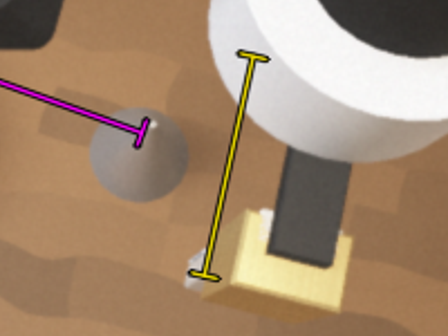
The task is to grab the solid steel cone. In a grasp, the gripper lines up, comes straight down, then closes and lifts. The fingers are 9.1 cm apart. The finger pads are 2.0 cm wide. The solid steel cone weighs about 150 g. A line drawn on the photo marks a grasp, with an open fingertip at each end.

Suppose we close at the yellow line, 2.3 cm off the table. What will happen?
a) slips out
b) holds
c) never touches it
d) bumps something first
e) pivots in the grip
c
